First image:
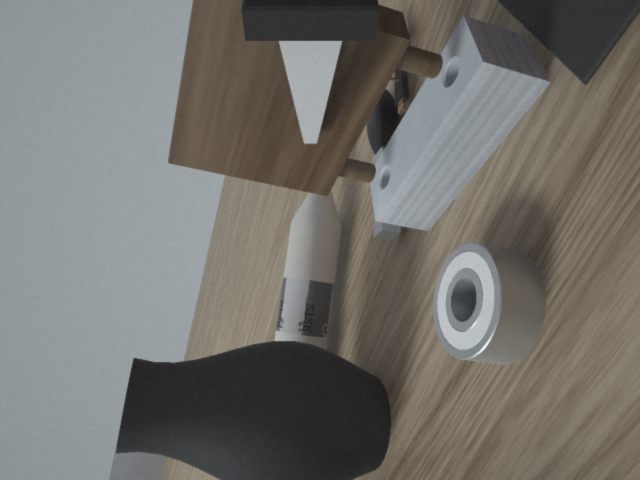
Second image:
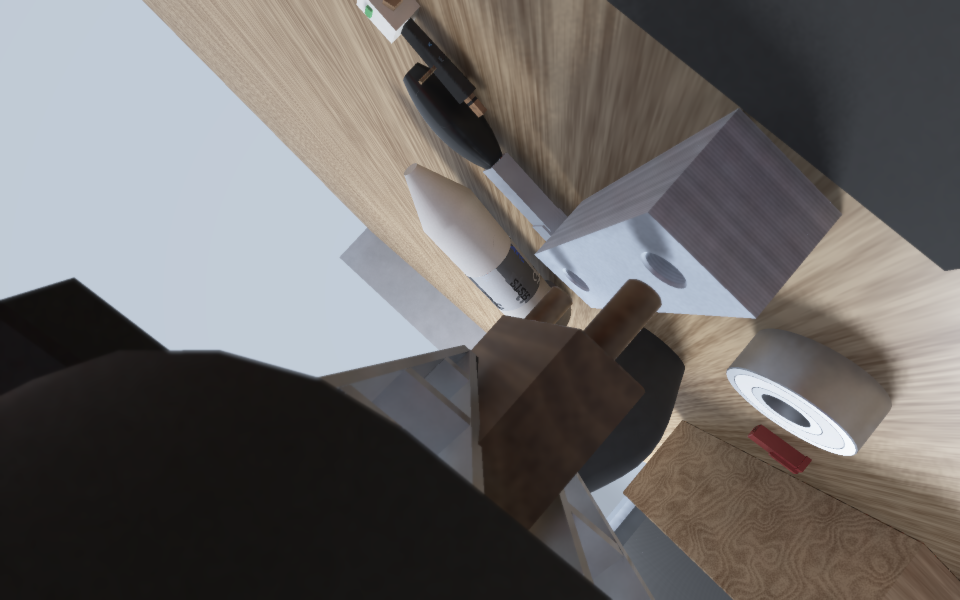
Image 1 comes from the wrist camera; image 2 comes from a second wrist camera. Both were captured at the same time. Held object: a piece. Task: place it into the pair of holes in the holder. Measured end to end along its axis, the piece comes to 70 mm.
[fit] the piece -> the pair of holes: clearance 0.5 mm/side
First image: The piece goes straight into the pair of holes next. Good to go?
Yes. It's lined up and straight, so push it straight in.
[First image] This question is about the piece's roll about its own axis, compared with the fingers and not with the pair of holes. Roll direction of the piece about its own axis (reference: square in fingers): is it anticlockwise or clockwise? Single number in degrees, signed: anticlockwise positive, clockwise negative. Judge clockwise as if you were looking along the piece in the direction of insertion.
6
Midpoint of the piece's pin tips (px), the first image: [401, 126]
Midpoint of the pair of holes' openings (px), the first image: [414, 129]
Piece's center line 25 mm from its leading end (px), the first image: [329, 107]
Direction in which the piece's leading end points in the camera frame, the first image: [0.95, 0.18, 0.26]
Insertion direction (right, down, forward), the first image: [0.95, 0.17, 0.26]
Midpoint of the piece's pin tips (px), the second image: [596, 292]
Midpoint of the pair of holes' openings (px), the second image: [609, 276]
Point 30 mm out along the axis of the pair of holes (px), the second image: [520, 379]
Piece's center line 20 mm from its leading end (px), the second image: [535, 360]
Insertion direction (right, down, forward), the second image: [0.67, -0.74, 0.08]
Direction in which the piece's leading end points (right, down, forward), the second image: [0.67, -0.74, 0.09]
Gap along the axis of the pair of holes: 4.8 mm
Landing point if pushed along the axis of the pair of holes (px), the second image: [610, 276]
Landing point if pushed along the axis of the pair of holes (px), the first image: [414, 129]
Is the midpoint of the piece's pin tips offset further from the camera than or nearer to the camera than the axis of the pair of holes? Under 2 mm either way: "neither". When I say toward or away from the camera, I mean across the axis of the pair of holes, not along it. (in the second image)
neither
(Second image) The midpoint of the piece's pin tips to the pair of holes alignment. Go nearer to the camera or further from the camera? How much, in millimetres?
0.2 mm further
